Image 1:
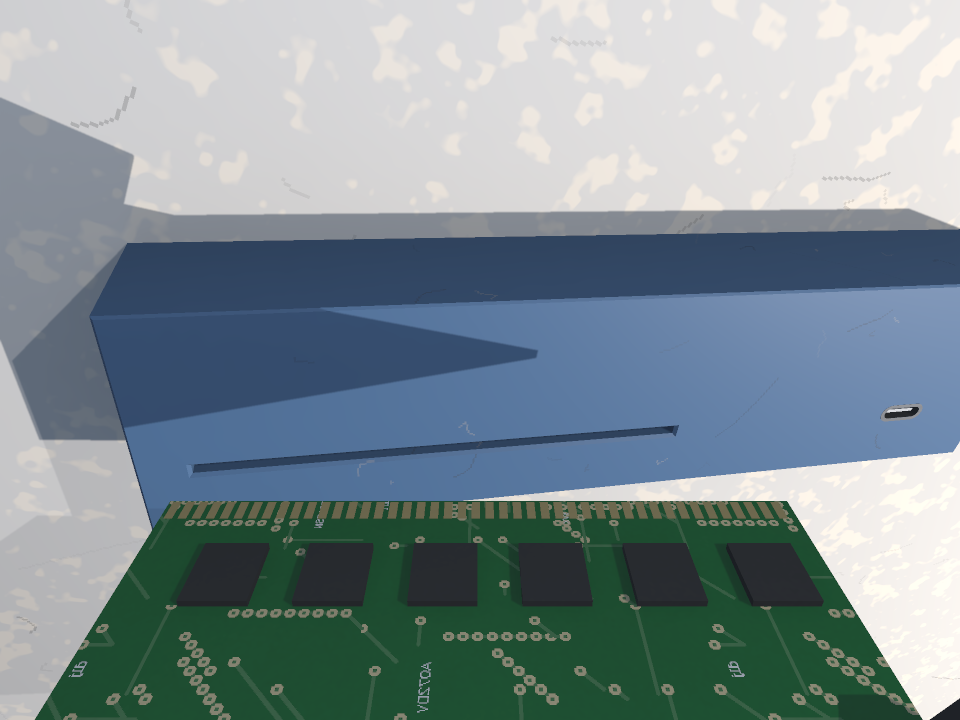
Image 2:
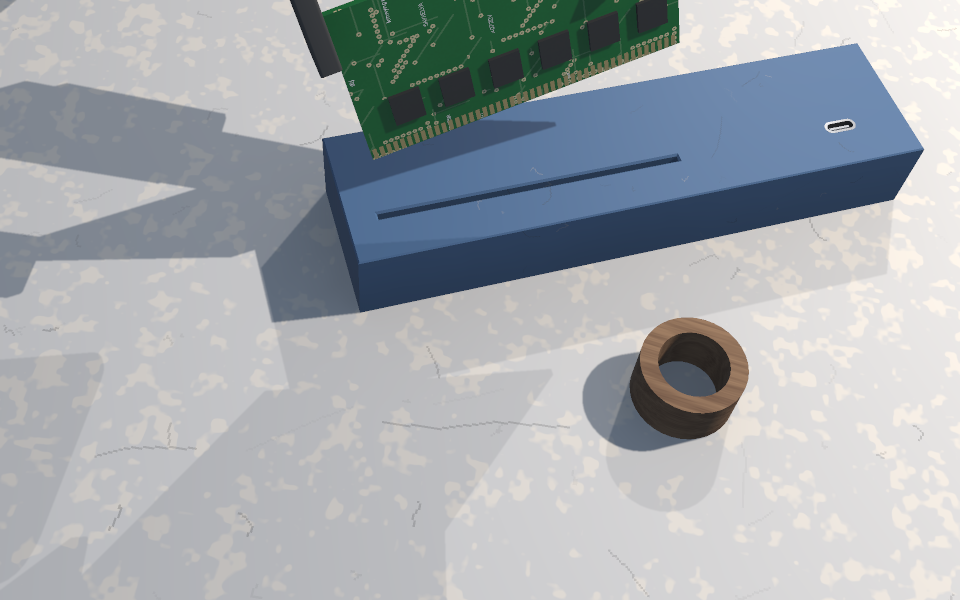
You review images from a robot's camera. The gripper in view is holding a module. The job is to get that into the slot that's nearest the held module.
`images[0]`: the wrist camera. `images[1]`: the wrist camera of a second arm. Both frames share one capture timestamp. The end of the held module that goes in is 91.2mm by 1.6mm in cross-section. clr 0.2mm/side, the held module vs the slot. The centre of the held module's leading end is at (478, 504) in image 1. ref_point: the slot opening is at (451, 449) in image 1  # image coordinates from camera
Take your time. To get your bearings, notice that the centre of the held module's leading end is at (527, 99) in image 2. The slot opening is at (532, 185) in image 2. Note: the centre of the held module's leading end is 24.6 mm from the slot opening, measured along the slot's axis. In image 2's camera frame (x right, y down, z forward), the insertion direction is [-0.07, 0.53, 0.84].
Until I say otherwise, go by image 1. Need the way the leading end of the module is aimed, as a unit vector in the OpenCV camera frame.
[0.00, -0.47, 0.88]
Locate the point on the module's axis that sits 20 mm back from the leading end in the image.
(478, 612)
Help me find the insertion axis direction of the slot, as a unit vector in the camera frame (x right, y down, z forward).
[-0.20, -0.56, 0.80]
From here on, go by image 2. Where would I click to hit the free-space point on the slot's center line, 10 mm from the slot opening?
(535, 163)
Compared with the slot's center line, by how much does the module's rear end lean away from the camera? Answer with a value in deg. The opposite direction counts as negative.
+1
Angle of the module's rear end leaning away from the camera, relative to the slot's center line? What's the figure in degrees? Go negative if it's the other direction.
+1
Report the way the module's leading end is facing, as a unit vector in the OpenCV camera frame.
[0.16, 0.57, 0.81]
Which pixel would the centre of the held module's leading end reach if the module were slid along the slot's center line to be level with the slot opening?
(518, 156)
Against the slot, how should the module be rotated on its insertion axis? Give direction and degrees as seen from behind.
Clockwise 4°
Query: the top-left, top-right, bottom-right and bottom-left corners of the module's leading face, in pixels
(379, 153), (669, 42), (672, 46), (381, 157)
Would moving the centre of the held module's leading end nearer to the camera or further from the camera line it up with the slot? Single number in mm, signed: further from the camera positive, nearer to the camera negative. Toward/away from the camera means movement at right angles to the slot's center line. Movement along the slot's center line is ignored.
-10.0
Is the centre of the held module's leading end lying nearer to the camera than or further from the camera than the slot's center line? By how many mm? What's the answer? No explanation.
10.0 mm further
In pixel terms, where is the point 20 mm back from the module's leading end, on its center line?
(517, 45)
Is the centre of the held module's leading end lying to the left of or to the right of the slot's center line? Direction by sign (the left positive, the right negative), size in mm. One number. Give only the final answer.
+5.3
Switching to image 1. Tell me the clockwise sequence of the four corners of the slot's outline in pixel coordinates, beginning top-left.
(202, 466), (666, 428), (664, 435), (204, 474)
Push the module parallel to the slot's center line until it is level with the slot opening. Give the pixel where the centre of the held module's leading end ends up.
(451, 402)
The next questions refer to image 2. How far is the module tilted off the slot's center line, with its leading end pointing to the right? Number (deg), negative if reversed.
+14
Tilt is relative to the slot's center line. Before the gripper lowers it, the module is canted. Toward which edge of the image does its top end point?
Left
